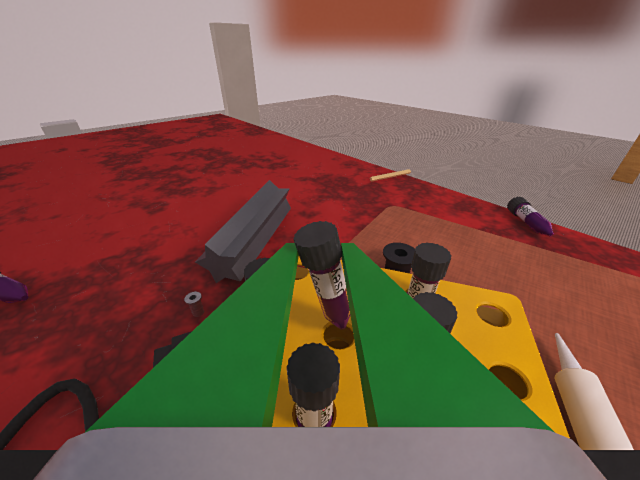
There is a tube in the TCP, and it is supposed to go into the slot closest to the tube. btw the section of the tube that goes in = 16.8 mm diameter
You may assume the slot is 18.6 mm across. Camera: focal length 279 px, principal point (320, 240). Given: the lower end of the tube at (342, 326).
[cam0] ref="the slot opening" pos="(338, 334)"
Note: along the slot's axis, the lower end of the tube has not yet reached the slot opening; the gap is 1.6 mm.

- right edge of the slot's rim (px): (354, 335)
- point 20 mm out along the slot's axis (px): (340, 311)
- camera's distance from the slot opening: 17.7 cm
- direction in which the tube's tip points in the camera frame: [0.23, 0.80, 0.56]
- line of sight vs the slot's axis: 36.4°
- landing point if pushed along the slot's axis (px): (342, 328)
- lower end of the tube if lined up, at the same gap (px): (338, 332)

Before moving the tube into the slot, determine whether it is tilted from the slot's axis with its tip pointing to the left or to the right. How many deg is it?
13.2° right

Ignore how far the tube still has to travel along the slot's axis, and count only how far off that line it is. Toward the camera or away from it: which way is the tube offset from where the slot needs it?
Away

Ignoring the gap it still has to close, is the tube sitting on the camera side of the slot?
No

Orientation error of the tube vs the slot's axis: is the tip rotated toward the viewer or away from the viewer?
away

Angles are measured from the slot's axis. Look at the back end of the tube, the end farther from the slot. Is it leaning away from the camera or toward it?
Toward it
